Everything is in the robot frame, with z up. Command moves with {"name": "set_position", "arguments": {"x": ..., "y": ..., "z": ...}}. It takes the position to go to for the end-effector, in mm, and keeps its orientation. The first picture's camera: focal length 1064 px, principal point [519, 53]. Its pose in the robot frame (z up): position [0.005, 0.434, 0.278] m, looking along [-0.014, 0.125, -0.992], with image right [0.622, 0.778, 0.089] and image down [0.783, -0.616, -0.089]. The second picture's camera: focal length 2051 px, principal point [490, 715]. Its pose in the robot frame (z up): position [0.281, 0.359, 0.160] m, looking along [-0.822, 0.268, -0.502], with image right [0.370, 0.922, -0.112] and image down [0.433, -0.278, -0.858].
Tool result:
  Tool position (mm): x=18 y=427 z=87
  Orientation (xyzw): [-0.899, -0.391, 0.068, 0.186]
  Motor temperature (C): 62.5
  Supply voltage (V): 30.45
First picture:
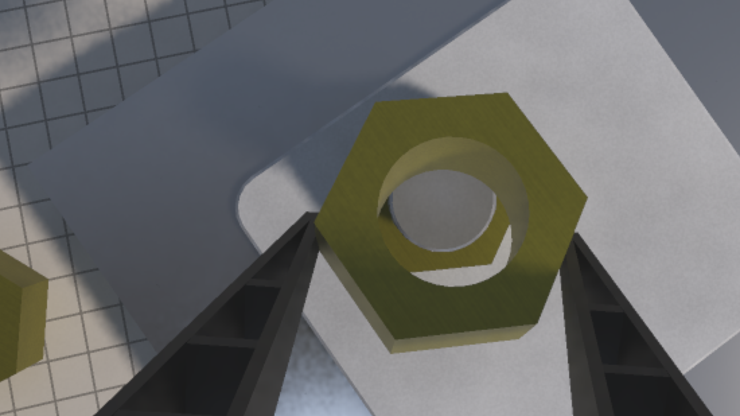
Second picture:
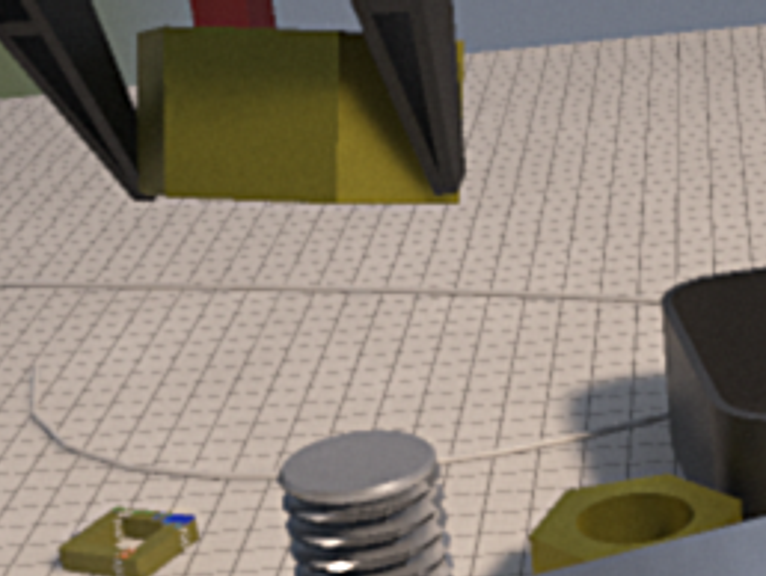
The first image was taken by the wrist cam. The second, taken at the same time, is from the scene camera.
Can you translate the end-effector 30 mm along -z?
{"name": "set_position", "arguments": {"x": 18, "y": 427, "z": 57}}
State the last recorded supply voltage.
30.45 V
